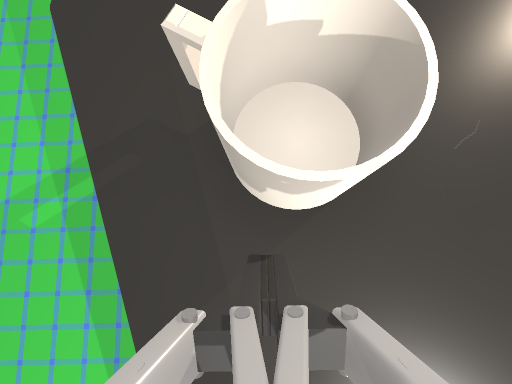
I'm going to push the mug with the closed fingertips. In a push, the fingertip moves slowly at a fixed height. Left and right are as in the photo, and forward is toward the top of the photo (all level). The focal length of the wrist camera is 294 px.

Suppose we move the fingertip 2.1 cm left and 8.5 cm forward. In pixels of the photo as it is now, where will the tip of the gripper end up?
(222, 83)

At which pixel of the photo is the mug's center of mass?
(291, 115)

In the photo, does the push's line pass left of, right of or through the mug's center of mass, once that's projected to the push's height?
Left of it

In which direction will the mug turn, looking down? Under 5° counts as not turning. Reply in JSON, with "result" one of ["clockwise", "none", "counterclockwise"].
{"result": "clockwise"}

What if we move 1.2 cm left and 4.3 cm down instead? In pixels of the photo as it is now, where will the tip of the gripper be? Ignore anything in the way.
(245, 263)

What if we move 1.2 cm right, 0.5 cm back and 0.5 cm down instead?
(296, 281)

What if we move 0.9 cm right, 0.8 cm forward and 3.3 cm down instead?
(283, 248)

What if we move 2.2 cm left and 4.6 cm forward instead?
(217, 163)

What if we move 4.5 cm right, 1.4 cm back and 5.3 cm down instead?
(345, 287)
